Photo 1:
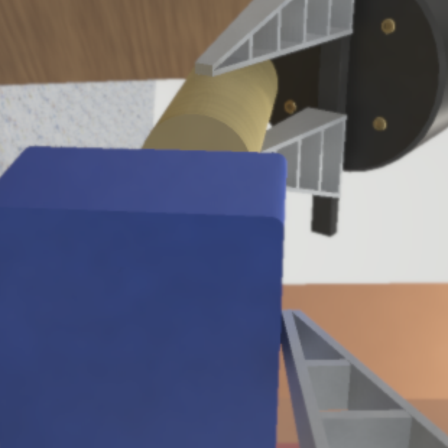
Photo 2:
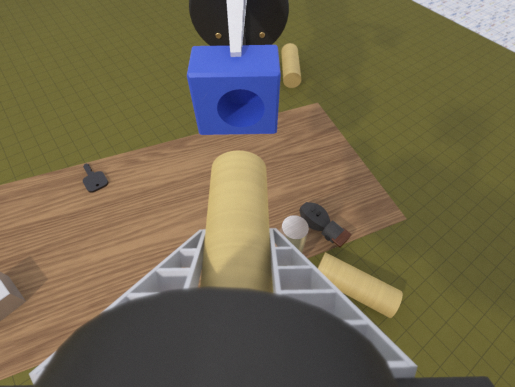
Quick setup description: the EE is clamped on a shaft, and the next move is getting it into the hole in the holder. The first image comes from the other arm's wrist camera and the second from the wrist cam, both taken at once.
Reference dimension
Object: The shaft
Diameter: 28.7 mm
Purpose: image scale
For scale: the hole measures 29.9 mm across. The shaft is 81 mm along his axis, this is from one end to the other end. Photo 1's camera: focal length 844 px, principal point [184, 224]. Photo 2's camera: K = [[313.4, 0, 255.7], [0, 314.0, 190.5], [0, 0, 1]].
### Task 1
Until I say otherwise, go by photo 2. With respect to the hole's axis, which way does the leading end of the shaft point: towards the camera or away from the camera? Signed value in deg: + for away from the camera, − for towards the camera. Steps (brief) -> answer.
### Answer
Leading end at [239, 170]
50 mm back along its center line: [237, 257]
If it were straight, that would be at [237, 259]
The difference has a component of 2.5 px towards the camera
At about 0.95 px/mm, that's 2.5 / 0.95 = 2.6 mm
Its tail end leans asin(2.6 / 50) = 3° that way, so its leading end points away from the camera
Answer: 3
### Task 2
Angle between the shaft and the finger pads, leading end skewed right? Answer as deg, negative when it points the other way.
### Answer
0
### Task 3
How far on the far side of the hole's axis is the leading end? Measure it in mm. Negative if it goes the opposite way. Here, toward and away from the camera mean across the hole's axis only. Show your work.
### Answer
Photo 2: leading end at [239, 170], hole at [240, 109]
Photo 1: leading end at [195, 169], hole at [151, 263]
Let g be the gap along the axis, d the offset away from photo 2's camera, and s the offset to the right in photo 2
s ≈ -0.4 mm
In photo 2 it looks 31.0 mm out along the axis: 0.64 g + 0.77 d = 31.0
In photo 1 it looks 2.6 mm across the axis (right is positive): -0.93 d - 0.38 s = 2.6
Solving: g = 51.6 mm, d = -2.6 mm
Answer: -2.6
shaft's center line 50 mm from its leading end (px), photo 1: [222, 111]
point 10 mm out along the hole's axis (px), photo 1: [159, 240]
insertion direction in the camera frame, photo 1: [-0.12, 0.41, -0.90]
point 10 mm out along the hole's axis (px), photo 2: [240, 120]
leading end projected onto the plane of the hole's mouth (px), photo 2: [240, 106]
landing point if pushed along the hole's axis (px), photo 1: [165, 264]
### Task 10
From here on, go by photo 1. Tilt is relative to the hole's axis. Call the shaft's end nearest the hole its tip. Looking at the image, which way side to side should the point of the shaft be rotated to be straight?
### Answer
Right
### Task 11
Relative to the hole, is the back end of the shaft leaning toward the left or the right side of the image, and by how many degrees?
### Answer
Toward the right side, 3 degrees
